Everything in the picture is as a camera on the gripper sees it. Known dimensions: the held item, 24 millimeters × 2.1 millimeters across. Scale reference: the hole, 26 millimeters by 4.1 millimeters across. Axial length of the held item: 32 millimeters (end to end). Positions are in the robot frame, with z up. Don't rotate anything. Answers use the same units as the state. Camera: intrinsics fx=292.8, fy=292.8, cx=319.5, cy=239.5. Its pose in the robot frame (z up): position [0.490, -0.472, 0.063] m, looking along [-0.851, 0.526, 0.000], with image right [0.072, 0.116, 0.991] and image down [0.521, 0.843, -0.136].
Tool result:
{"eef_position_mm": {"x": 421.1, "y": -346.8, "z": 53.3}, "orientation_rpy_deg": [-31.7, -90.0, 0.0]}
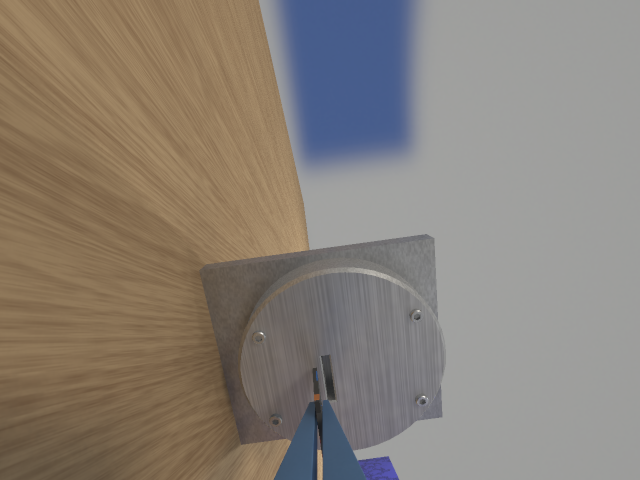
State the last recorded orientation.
[-31.7, -90.0, 0.0]

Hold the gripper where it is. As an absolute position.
{"x": 421.1, "y": -346.8, "z": 53.3}
